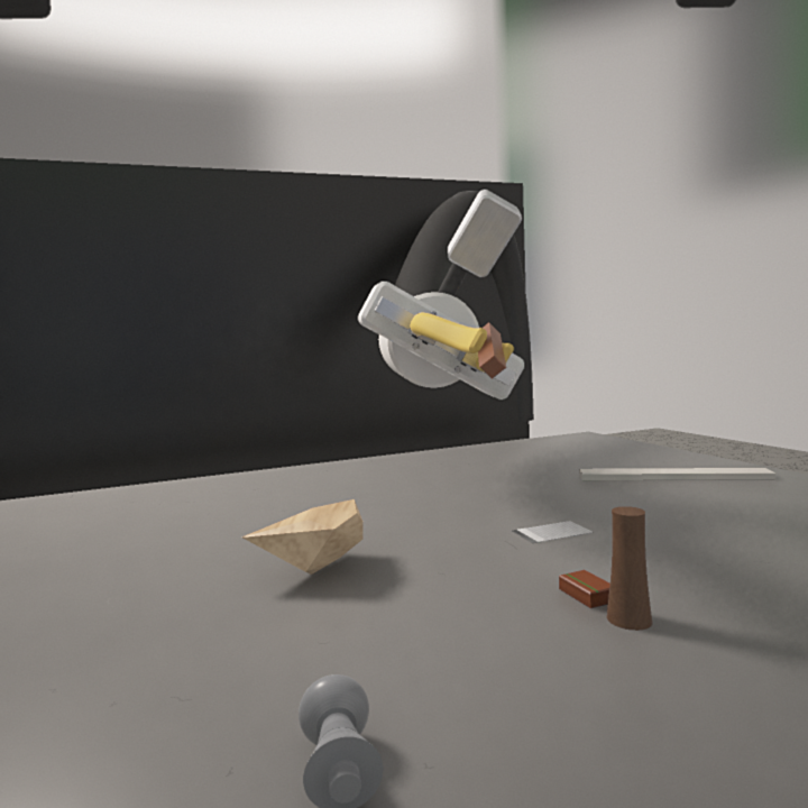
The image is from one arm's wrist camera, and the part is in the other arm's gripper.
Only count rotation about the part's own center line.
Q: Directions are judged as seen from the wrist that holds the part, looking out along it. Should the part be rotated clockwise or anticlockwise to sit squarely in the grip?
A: clockwise

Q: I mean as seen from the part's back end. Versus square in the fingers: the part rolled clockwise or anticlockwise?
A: anticlockwise

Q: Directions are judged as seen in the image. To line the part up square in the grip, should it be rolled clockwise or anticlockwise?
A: anticlockwise
